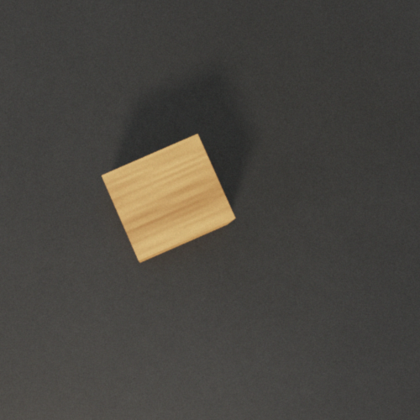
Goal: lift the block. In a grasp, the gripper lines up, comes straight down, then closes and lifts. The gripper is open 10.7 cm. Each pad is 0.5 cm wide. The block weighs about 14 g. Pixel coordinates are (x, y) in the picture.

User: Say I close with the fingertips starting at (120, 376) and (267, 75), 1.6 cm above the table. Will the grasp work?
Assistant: No
